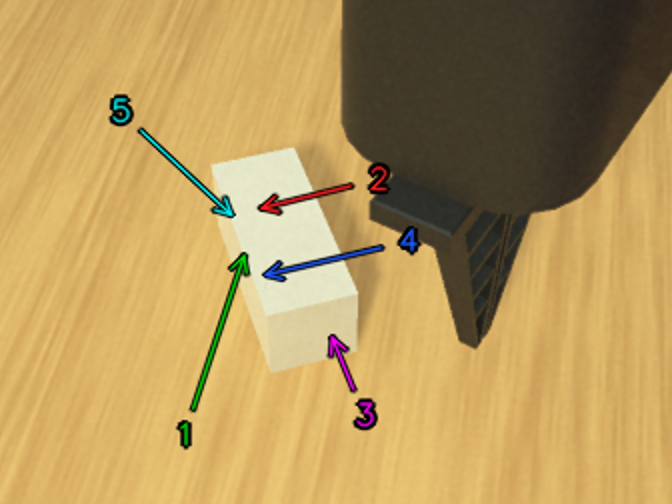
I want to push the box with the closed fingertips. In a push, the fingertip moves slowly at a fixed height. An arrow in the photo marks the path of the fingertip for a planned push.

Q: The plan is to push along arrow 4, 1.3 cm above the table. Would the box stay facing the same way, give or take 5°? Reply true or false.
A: false
